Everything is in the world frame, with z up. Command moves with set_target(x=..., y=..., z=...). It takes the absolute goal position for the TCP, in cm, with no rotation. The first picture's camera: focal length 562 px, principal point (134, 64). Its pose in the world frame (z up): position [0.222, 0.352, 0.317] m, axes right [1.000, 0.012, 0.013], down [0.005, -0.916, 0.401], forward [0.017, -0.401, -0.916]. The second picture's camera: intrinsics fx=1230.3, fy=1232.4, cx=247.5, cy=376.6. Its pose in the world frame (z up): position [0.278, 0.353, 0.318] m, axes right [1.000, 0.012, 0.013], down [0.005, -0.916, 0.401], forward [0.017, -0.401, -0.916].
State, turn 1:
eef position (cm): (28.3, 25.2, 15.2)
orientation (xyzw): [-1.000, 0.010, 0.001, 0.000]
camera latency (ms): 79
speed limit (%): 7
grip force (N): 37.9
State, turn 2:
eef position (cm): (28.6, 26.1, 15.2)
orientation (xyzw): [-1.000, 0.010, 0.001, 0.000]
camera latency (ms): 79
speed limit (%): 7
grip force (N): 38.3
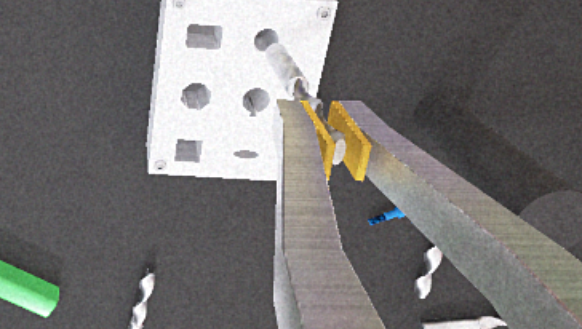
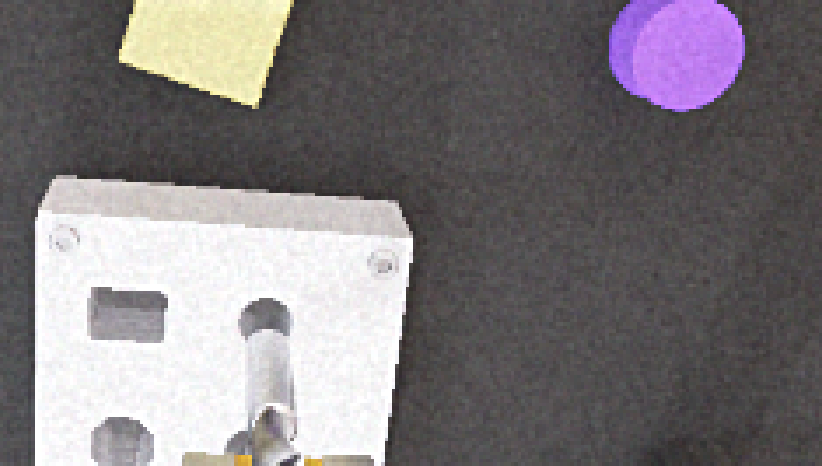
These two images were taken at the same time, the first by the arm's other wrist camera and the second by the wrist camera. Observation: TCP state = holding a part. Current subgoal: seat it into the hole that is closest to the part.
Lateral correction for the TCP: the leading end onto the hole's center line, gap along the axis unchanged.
set_target(x=28.6, y=26.0, z=15.2)
